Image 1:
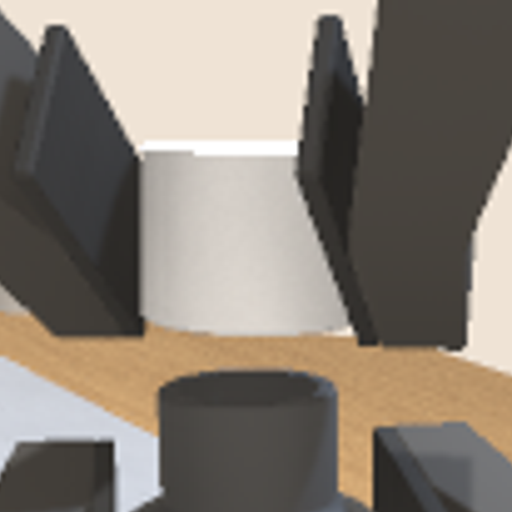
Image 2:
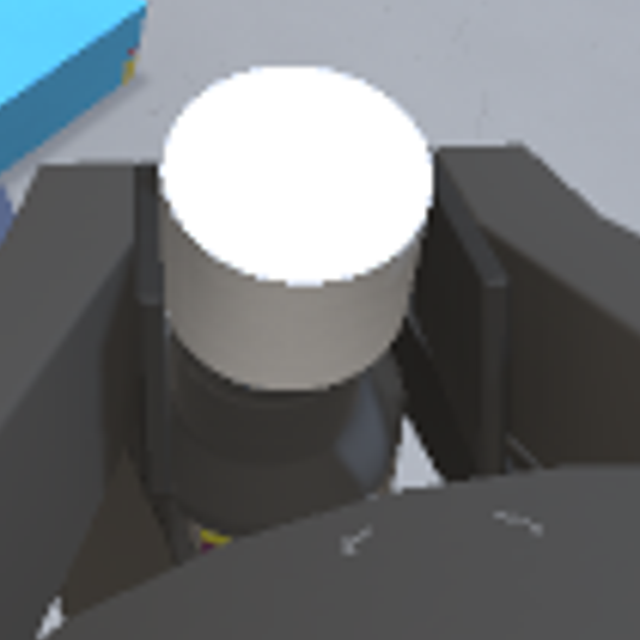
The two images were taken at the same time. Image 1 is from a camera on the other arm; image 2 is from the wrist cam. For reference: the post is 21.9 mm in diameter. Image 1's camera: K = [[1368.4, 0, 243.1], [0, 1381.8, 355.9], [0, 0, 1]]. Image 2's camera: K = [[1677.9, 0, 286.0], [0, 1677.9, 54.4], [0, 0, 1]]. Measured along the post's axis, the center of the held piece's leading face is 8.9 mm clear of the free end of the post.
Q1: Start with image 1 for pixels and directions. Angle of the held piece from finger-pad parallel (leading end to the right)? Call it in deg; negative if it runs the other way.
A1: -2

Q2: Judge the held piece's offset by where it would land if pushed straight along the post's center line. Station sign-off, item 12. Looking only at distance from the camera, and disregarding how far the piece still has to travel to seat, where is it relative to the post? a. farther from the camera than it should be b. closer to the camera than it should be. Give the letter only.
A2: b
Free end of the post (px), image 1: (246, 386)
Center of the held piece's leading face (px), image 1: (252, 316)
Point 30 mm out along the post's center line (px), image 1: (241, 134)
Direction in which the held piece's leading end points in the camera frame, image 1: [-0.01, 0.98, 0.20]
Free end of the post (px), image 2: (269, 316)
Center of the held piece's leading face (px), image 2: (284, 282)
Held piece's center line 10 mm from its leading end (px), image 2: (291, 227)
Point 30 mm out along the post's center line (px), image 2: (278, 150)
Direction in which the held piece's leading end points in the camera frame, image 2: [-0.07, 0.66, 0.75]
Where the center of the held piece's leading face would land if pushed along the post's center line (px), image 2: (281, 327)
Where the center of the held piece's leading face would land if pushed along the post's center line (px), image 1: (253, 389)
